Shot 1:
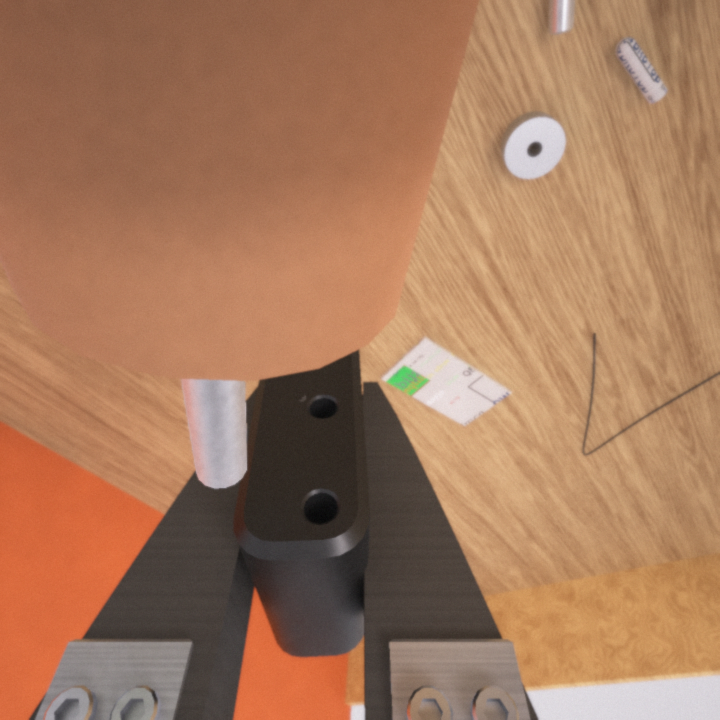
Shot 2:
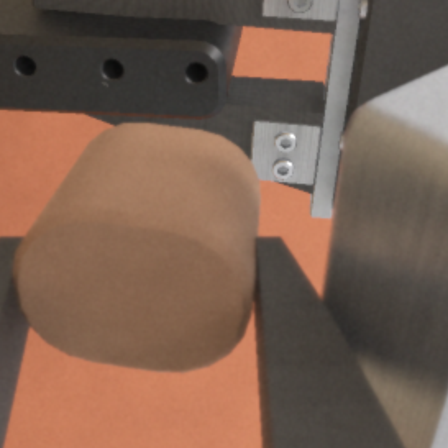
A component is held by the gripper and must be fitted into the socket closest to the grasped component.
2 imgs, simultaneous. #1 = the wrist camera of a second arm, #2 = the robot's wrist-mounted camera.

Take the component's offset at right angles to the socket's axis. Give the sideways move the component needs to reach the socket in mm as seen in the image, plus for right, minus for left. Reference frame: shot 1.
+8.0 mm
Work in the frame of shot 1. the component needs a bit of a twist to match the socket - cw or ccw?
ccw
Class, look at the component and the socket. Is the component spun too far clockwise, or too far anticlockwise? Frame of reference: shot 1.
clockwise
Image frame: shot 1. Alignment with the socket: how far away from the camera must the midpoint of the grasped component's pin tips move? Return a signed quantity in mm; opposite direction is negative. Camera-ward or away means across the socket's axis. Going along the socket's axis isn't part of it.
8.3
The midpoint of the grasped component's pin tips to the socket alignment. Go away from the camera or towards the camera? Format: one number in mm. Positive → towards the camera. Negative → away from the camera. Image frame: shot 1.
-8.3
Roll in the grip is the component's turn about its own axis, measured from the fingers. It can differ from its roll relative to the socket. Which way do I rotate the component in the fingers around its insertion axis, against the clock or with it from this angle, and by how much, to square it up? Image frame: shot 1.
Against the clock, 6°
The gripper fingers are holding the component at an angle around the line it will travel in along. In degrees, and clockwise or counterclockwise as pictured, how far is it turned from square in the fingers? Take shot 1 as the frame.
6 degrees, clockwise
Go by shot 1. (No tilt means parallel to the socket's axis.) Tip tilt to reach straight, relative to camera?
3° toward the camera.
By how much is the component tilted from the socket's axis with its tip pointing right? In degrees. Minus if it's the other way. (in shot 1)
-8
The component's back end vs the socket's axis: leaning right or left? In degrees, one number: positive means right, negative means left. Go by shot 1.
8
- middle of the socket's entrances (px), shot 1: (322, 451)
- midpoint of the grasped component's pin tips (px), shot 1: (247, 392)
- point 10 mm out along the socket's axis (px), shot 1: (318, 408)
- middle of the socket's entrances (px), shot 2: (153, 71)
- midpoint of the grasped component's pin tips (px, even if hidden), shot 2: (181, 152)
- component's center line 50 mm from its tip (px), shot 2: (133, 288)
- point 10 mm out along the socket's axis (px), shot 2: (145, 91)
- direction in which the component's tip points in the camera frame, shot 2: [0.11, -0.41, 0.91]
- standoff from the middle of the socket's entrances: 23.4 mm
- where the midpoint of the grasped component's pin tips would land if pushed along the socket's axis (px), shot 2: (197, 99)
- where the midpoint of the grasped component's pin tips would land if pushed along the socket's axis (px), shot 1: (275, 509)
